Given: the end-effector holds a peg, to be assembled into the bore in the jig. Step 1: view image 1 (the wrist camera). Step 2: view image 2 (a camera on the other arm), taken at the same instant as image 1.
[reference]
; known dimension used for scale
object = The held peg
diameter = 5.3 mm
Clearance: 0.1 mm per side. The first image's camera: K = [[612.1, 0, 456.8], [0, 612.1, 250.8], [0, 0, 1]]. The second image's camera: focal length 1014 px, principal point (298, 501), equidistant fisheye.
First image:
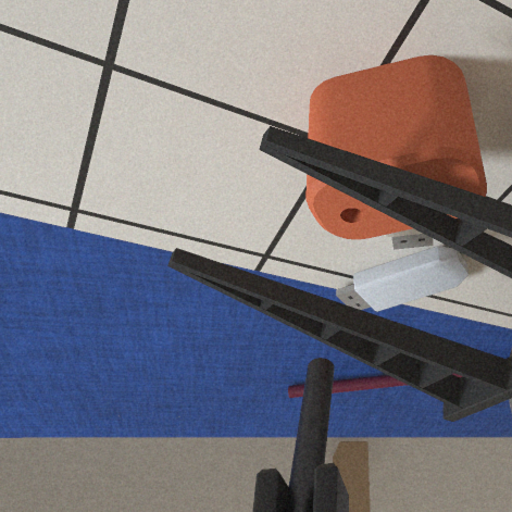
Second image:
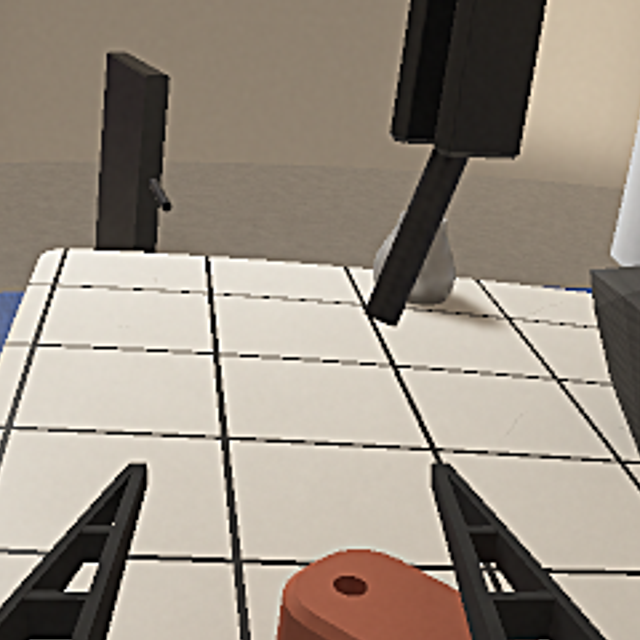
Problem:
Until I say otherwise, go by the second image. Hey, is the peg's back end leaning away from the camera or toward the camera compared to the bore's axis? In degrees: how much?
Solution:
Away, 16.4°
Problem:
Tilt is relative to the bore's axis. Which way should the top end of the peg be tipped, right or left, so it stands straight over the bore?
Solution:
It should be tipped left.
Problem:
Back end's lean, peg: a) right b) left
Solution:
a
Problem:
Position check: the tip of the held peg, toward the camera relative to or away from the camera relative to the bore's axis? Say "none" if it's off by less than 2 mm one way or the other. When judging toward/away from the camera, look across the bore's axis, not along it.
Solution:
Away
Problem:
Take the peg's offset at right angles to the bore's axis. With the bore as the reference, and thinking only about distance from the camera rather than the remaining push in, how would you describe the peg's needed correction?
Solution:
Closer to the camera
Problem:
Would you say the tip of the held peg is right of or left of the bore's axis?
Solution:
Left
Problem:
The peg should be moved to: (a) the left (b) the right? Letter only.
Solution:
b
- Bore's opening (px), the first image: (351, 215)
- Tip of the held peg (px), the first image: (321, 366)
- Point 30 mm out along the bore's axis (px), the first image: (354, 319)
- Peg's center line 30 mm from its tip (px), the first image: (304, 495)
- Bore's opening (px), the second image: (350, 585)
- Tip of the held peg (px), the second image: (379, 320)
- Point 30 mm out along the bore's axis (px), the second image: (380, 417)
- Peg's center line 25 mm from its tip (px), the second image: (446, 164)
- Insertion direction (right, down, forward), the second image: [-0.12, 0.86, 0.50]
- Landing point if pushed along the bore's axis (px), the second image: (339, 560)
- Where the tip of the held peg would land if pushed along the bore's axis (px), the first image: (323, 208)
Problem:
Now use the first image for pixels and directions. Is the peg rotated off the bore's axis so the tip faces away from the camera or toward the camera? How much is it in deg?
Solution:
Away, 20.9°
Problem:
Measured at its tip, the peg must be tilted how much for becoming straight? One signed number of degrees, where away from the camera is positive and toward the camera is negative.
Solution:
-20.9°
